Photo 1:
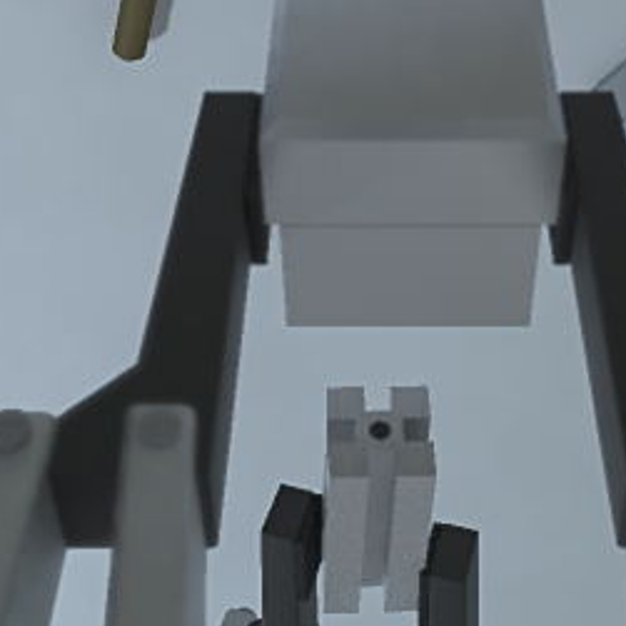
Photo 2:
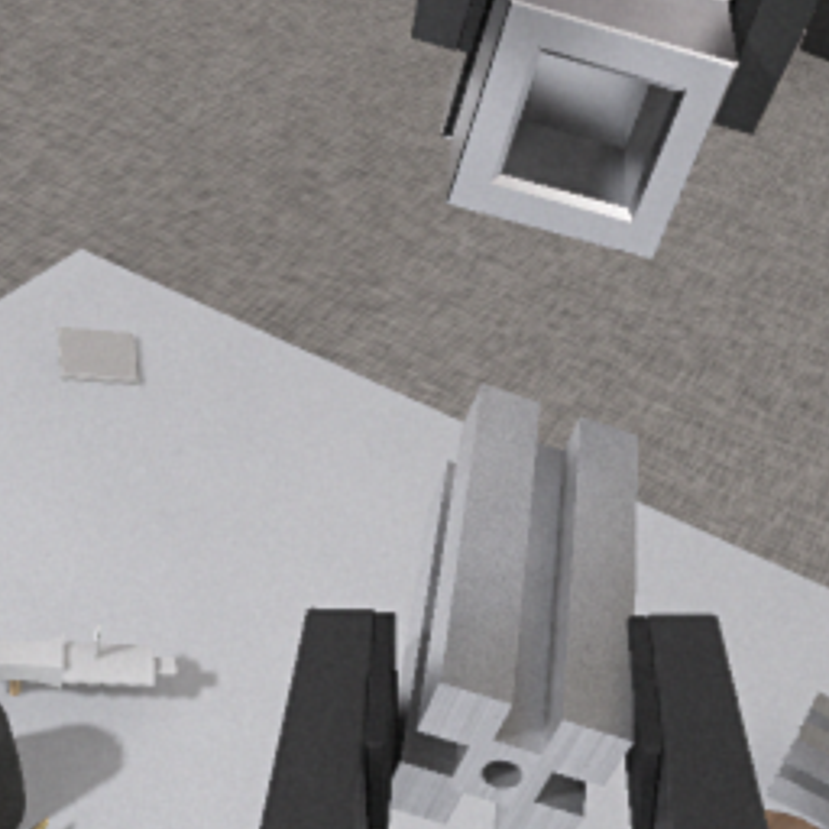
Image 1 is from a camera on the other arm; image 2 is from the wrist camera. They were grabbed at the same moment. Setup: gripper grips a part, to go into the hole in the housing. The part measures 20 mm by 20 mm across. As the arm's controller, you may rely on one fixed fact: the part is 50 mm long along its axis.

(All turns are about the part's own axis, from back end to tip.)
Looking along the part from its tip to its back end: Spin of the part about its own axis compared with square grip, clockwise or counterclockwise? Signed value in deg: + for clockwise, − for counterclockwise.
-19
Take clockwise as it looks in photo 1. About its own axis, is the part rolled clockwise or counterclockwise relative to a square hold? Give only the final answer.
counterclockwise
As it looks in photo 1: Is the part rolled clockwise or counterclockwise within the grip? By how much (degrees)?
counterclockwise, 19 degrees
